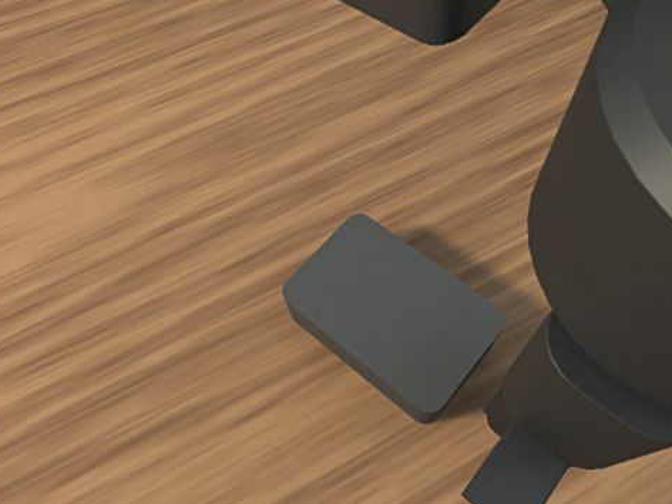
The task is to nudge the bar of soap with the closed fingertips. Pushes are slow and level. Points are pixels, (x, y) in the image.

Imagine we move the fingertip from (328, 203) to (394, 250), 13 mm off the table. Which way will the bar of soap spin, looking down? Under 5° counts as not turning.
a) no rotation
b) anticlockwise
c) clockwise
c
